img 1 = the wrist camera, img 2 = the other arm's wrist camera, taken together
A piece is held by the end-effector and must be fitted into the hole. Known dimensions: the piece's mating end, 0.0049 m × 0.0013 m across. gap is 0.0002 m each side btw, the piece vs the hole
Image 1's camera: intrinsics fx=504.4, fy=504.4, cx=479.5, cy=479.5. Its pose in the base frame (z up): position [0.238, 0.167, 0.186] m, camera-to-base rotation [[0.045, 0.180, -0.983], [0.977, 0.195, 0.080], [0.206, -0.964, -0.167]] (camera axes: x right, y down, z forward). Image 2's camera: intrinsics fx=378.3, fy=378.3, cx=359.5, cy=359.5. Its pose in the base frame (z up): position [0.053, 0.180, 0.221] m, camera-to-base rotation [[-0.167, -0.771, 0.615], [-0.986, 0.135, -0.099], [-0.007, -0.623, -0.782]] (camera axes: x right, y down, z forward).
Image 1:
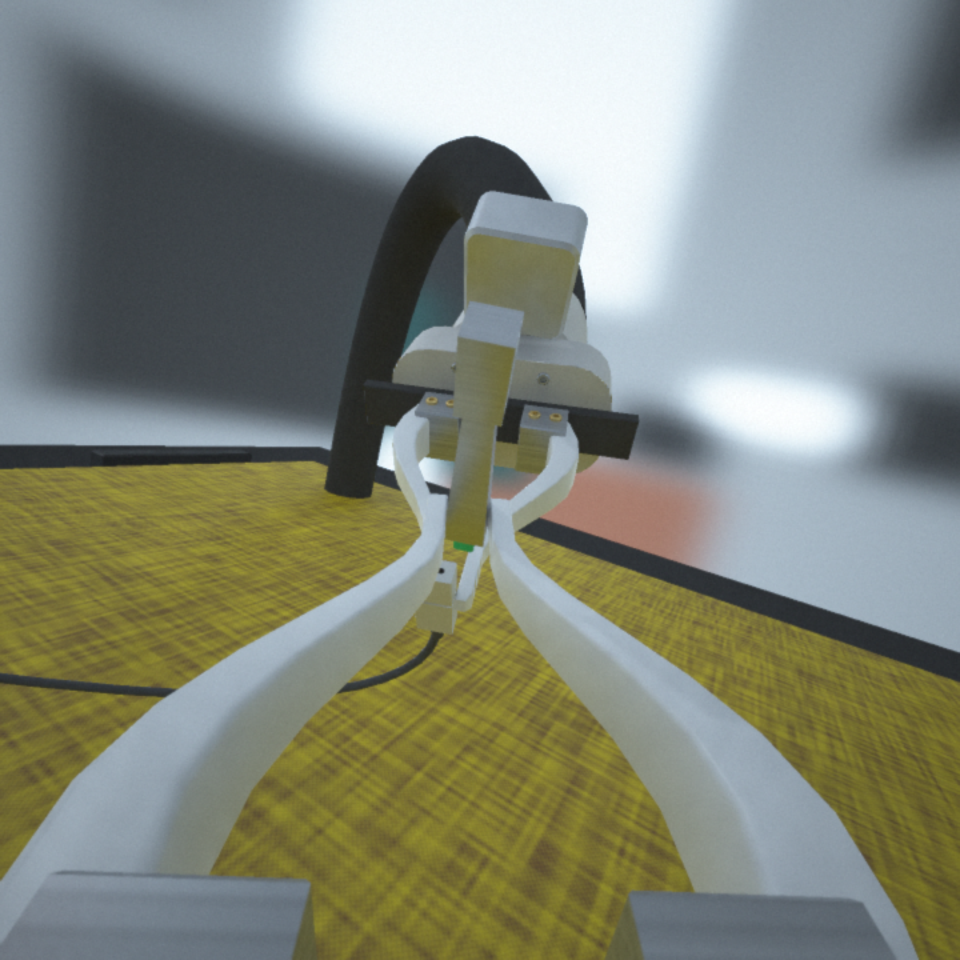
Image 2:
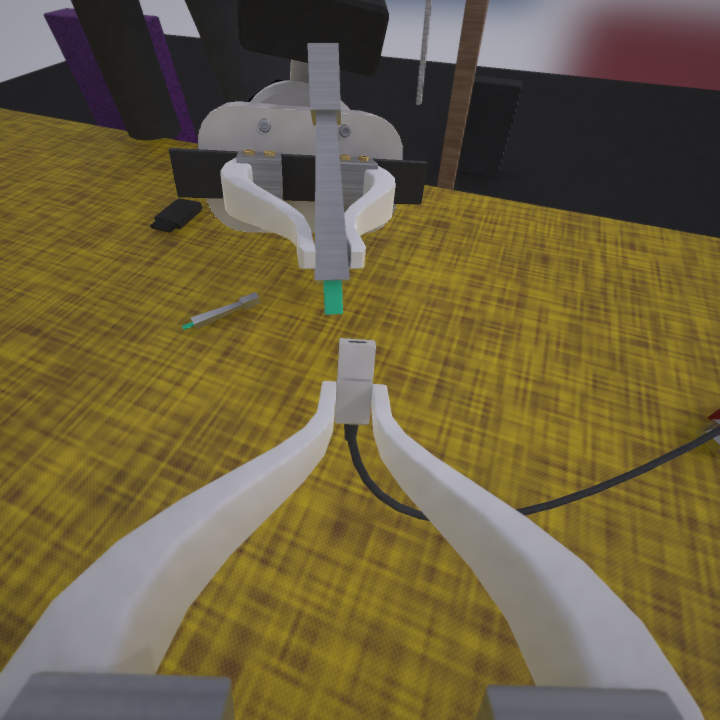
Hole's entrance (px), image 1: [434, 569]
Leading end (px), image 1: [463, 548]
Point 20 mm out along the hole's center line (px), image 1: [430, 513]
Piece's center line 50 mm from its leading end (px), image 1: [482, 400]
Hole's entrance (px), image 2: [357, 341]
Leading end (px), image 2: [333, 314]
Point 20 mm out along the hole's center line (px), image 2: [363, 267]
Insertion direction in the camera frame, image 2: [-0.07, 0.95, 0.29]
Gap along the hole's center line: 8 mm
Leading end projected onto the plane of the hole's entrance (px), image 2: [332, 342]
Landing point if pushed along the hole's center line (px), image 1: [463, 568]

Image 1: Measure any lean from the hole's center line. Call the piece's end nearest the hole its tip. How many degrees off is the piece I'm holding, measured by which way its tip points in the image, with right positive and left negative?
-2.5°

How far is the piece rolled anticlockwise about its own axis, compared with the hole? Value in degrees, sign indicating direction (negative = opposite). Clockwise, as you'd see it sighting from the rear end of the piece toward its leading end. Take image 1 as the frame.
0.3

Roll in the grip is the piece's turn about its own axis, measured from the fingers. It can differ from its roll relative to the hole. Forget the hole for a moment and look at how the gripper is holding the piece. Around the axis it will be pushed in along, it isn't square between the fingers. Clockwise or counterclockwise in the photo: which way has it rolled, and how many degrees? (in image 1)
clockwise, 9.5 degrees

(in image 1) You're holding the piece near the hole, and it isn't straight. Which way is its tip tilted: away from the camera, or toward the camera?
away

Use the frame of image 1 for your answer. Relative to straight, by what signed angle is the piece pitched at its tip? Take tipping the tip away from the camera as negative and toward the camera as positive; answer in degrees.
-12.9°
